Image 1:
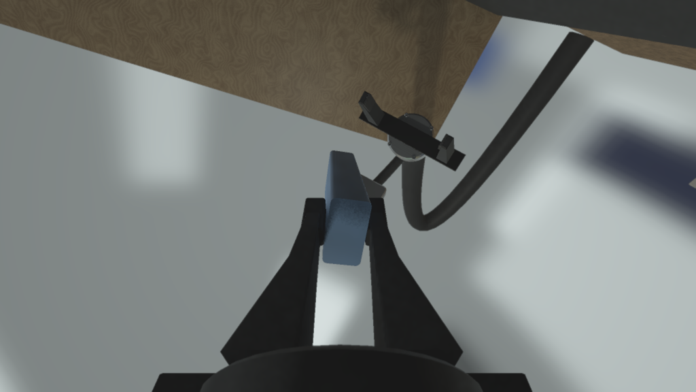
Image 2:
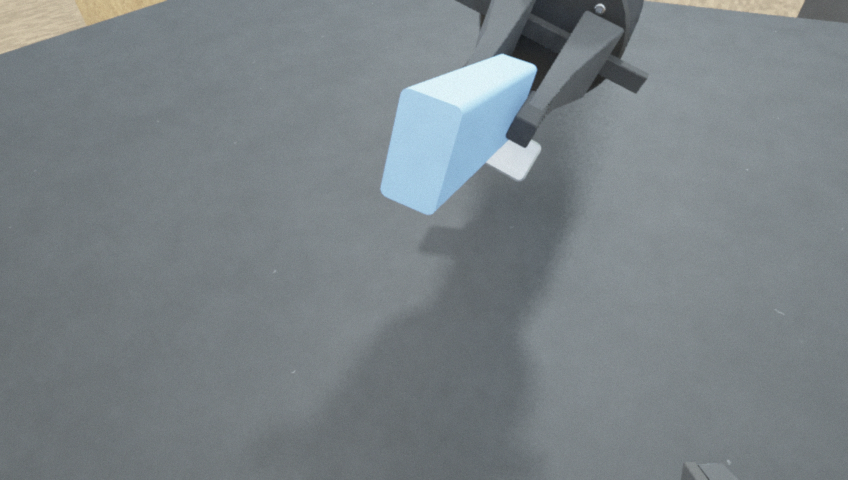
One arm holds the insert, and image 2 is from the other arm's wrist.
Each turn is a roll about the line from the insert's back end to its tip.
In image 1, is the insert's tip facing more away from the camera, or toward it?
away

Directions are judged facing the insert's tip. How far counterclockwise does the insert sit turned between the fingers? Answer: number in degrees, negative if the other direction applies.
9
